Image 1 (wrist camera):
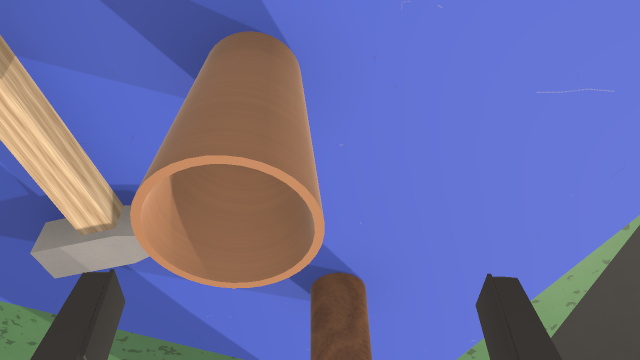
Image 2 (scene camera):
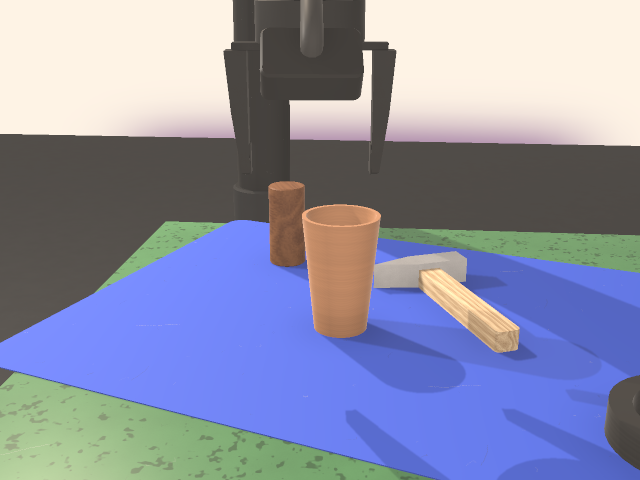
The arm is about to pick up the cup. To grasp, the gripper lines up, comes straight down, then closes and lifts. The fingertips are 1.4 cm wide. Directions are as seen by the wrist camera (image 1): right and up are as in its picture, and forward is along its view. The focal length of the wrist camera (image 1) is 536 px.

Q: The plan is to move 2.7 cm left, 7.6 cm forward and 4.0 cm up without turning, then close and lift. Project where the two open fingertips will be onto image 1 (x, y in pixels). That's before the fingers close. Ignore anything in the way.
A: (123, 148) and (359, 152)

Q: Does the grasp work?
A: Yes.

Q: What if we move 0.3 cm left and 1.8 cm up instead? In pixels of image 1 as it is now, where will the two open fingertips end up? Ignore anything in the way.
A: (110, 216) and (471, 221)
